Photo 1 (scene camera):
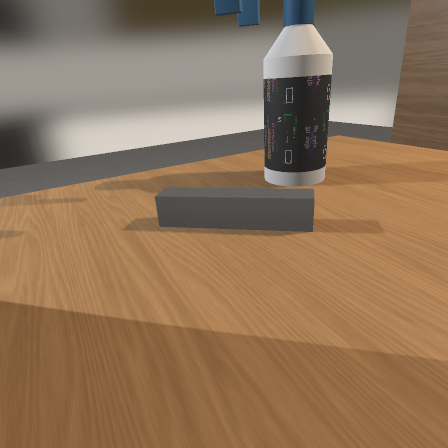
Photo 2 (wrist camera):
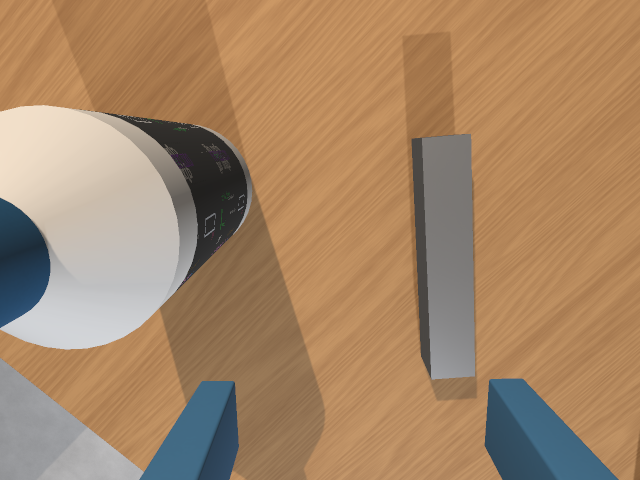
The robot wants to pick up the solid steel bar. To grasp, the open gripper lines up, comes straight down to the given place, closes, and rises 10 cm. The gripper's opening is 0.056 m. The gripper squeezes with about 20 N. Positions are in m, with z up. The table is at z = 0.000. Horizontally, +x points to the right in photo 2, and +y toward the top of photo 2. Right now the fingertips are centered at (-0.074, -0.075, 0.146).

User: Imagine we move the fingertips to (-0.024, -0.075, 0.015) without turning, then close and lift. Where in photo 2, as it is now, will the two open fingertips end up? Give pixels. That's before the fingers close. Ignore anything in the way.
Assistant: (385, 264) and (496, 262)

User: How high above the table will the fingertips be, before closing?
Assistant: 0.015 m

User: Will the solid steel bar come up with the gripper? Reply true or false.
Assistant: true

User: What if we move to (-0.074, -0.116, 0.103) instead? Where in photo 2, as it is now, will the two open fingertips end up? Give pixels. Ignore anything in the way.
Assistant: (266, 450) and (432, 449)

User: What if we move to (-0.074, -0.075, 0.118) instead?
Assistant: (255, 358) and (452, 356)
